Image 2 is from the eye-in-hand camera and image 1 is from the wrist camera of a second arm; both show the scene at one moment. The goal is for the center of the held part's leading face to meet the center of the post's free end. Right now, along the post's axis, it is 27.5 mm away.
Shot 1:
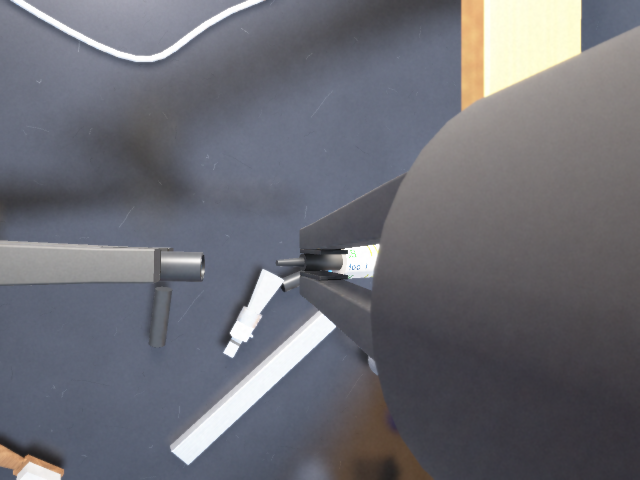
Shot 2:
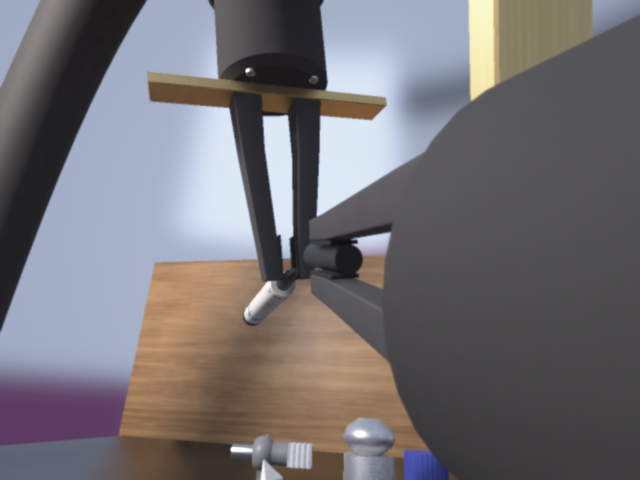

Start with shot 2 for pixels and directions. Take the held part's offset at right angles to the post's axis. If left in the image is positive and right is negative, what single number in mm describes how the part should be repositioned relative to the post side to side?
+0.8 mm

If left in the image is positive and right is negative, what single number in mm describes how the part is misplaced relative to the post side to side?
-0.8 mm

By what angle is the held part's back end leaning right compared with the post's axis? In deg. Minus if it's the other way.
1

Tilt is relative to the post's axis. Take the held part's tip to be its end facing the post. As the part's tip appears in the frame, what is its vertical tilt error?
Tip tilted up

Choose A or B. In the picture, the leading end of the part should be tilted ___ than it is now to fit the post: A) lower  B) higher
A
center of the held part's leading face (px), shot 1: (203, 266)
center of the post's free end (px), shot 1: (276, 263)
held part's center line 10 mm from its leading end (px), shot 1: (173, 266)
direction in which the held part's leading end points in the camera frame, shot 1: [0.99, 0.02, 0.14]
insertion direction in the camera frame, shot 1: [0.88, -0.01, 0.48]
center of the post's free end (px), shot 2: (296, 270)
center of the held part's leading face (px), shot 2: (314, 255)
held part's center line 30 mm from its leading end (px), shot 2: (340, 258)
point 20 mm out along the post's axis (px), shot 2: (308, 257)
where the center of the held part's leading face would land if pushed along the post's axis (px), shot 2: (297, 272)
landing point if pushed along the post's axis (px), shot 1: (275, 264)

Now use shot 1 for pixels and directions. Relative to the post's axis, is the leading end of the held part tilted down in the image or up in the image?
down

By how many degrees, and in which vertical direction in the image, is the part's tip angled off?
3° down

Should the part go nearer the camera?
Yes
